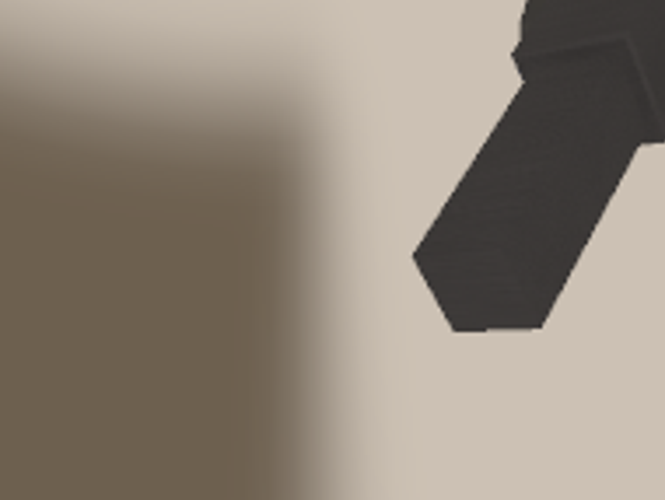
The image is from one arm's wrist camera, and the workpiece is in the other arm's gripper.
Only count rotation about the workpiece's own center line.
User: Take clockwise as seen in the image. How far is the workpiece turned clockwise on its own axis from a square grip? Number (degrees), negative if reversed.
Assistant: -22
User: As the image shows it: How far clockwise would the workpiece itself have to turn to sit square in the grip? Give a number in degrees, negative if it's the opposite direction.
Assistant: 22
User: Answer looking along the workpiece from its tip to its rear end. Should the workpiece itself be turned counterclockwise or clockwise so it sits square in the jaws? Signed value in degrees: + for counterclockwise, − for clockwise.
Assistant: -22
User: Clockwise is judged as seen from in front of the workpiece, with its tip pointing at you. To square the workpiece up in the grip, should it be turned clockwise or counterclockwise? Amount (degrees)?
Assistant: 22 degrees clockwise
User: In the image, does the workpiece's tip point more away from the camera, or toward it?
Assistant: toward
